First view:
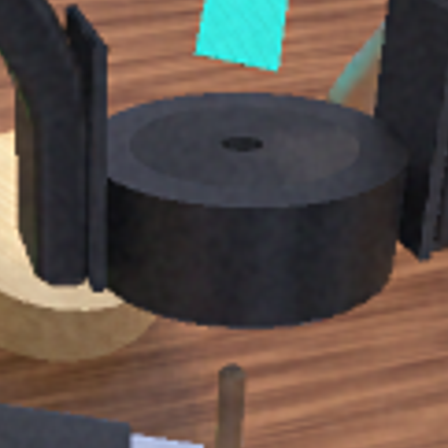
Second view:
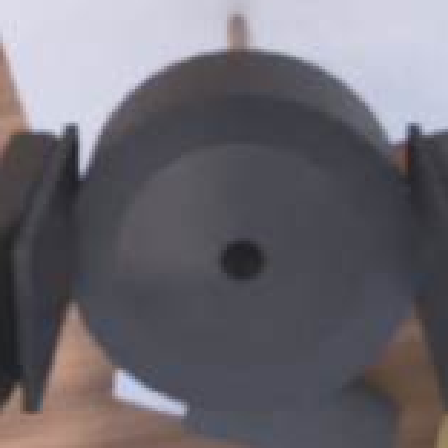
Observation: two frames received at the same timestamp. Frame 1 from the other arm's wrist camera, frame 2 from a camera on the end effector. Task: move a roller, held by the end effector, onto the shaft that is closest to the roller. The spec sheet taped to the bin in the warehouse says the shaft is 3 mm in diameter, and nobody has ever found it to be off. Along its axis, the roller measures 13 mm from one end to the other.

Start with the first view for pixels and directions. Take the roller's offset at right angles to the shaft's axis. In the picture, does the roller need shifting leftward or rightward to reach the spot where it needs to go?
It needs shifting rightward.
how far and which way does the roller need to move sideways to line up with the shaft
0.7 mm right
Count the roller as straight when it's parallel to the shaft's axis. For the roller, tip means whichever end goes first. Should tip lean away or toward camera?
away
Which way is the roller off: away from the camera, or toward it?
away
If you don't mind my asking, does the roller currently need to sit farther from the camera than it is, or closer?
closer
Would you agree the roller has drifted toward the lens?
No
